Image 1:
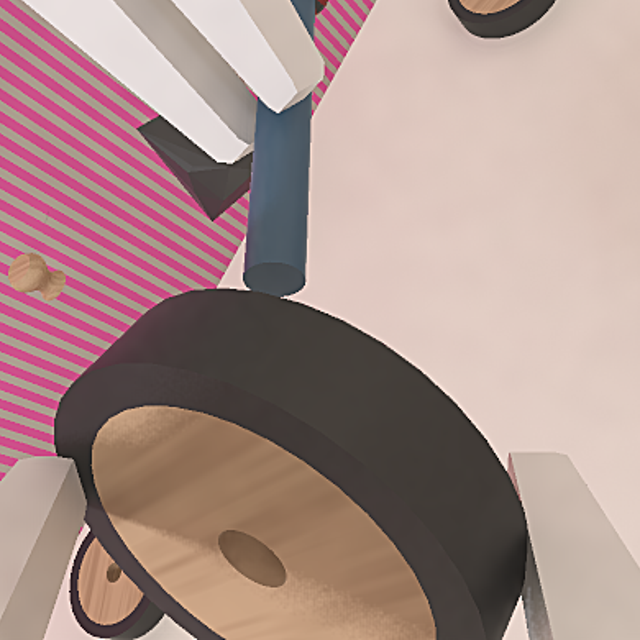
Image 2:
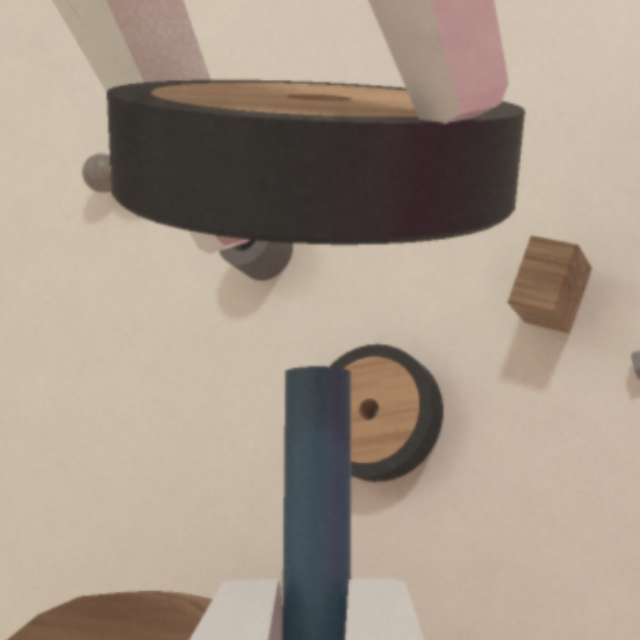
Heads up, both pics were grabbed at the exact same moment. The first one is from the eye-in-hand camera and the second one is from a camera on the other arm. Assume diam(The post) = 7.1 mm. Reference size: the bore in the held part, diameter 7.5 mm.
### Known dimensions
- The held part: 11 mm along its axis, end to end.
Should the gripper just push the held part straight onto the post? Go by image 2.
Not yet. Swing the held part's tail end 31.5° away from the camera, pivoting on its leading end. Move the held part 5 mm toward the camera. Then guide it straight on.
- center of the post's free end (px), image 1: [274, 280]
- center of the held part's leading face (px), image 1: [312, 470]
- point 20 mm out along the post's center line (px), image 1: [264, 446]
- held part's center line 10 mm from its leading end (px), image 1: [260, 546]
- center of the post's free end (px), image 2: [318, 372]
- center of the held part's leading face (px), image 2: [316, 199]
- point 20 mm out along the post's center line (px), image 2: [318, 194]
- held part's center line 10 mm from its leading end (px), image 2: [318, 110]
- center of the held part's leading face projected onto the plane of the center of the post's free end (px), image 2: [315, 380]
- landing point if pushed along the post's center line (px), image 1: [317, 292]
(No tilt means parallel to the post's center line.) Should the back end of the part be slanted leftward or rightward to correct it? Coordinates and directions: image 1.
It should be slanted rightward.
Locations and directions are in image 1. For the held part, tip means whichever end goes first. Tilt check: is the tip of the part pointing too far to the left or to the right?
right
